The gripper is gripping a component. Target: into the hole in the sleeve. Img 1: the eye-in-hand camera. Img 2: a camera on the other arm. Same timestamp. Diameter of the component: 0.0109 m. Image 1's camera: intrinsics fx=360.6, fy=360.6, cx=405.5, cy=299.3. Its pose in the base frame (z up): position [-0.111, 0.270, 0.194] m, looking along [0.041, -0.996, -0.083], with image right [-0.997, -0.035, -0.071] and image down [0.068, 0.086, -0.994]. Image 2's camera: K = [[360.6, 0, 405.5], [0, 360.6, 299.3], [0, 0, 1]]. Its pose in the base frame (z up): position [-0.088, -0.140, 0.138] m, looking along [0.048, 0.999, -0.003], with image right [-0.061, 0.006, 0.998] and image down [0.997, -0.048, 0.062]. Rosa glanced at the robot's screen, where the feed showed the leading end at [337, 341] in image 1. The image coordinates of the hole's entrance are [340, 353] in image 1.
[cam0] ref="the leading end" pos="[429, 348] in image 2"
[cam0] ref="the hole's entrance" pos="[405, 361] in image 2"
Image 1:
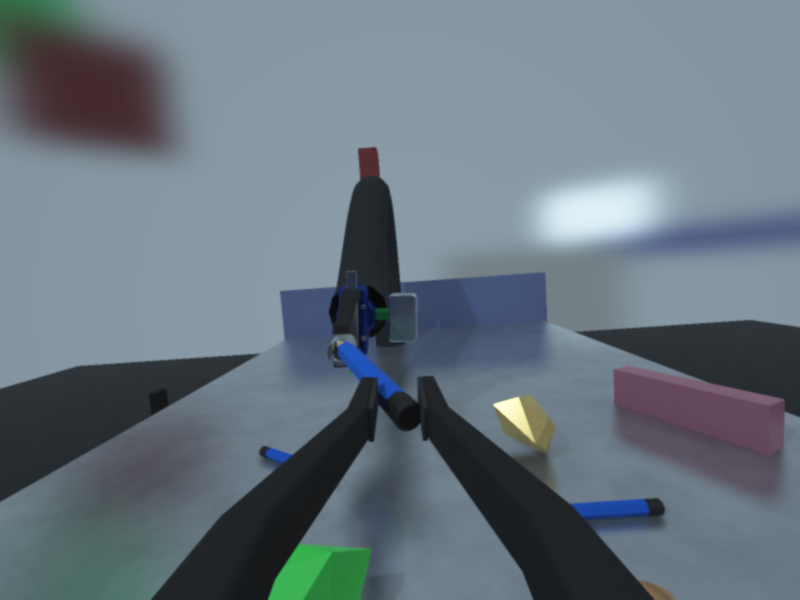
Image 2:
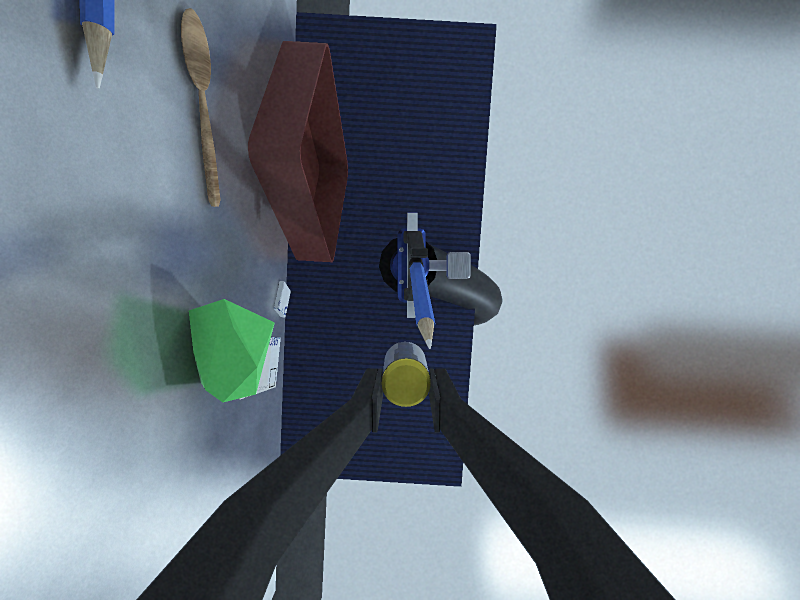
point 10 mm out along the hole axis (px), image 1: [339, 356]
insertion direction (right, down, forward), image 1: [-0.07, -0.11, 0.99]
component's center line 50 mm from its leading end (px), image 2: [422, 302]
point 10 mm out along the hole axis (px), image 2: [404, 355]
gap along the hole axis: 19.3 mm
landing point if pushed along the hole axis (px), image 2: [433, 360]
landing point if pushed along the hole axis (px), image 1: [341, 335]
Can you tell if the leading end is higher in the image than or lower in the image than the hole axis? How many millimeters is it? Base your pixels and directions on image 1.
higher, 12.8 mm
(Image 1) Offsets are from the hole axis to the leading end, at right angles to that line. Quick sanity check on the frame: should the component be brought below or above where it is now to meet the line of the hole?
Below
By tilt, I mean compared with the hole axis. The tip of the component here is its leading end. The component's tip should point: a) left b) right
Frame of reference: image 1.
b
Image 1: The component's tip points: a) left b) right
a
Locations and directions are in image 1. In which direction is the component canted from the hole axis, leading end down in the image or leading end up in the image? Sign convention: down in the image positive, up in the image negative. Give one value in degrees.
-1
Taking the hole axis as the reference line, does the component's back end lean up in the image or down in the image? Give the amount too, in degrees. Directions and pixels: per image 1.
down, 1 degree
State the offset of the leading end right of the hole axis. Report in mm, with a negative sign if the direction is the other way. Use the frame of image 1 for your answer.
0.6
